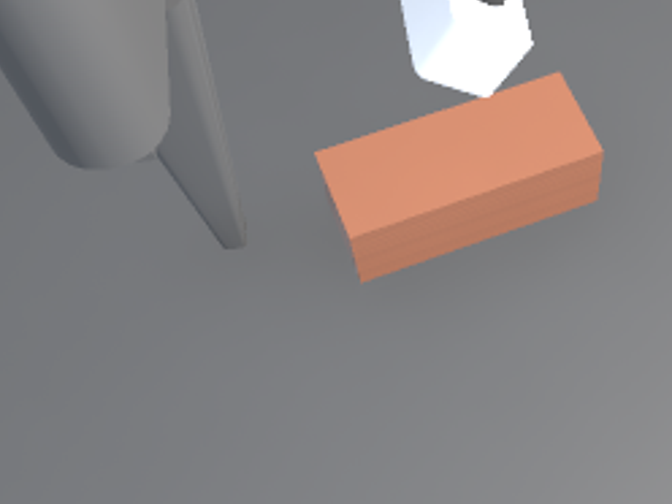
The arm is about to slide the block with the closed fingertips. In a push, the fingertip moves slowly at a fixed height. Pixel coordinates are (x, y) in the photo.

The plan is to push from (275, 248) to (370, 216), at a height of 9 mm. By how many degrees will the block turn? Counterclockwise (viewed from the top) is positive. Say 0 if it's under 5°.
0
